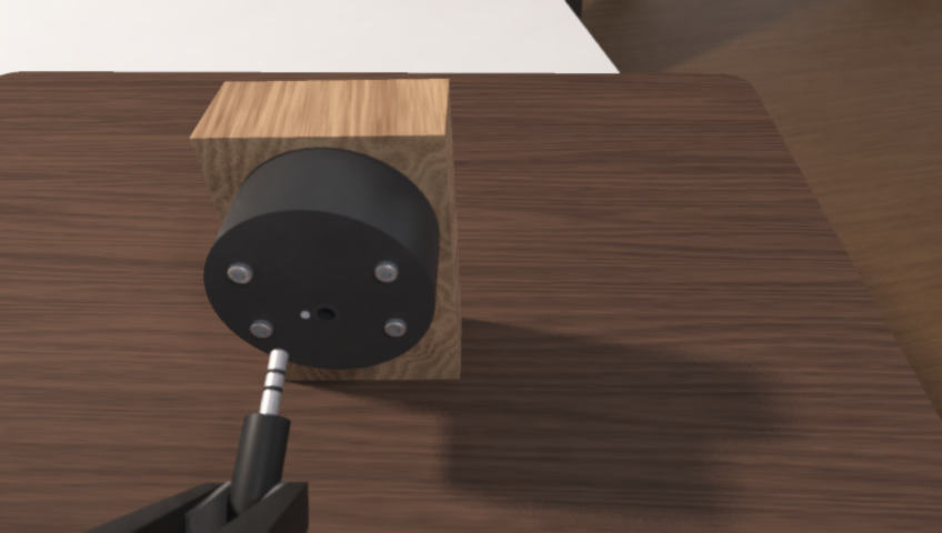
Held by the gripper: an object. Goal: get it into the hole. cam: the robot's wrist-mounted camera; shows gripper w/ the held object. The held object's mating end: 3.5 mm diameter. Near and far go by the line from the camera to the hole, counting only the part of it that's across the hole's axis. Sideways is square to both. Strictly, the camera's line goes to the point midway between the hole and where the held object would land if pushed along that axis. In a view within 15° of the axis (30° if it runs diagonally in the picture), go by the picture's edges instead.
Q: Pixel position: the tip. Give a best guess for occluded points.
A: x=280, y=351

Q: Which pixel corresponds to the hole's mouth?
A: x=326, y=313

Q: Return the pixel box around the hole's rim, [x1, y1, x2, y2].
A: [317, 307, 335, 319]

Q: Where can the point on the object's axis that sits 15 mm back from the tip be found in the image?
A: x=266, y=425

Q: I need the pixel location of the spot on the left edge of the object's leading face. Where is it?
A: x=273, y=350

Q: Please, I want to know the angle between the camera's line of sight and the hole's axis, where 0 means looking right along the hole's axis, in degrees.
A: 49 deg

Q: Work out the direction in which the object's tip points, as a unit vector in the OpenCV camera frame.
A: [0.01, -0.87, 0.50]

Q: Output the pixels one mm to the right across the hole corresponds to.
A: 4.4

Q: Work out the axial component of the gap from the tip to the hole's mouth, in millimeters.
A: 20 mm

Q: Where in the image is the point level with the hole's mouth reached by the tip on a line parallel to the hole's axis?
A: x=300, y=283

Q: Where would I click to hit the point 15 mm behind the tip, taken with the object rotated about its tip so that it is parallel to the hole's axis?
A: x=261, y=415

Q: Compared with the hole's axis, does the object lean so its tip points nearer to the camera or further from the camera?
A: nearer

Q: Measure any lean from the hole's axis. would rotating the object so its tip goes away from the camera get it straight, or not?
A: yes

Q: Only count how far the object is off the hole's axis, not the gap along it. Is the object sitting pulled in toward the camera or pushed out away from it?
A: Pulled in toward the camera, 8 mm.

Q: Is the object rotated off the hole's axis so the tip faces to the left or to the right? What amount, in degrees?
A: left, 5 deg
